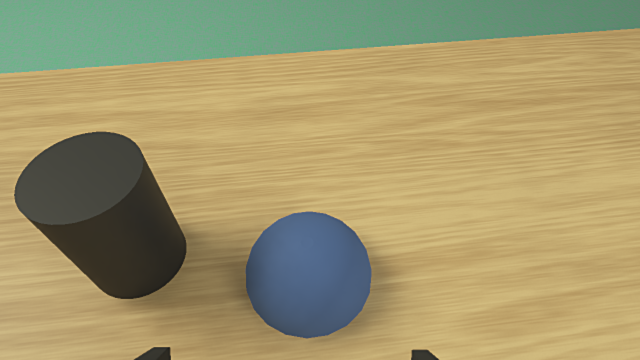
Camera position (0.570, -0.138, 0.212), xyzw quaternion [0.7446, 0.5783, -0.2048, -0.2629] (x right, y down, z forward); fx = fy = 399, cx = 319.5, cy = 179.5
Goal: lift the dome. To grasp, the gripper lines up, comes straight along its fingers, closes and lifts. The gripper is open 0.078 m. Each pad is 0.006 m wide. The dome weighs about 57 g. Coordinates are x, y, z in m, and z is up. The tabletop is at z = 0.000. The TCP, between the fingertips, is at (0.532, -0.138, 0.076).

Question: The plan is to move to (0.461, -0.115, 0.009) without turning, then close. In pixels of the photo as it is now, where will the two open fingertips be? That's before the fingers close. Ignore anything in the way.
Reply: (243, 251) and (379, 252)

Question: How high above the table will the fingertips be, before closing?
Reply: 0.009 m

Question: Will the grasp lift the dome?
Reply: Yes.
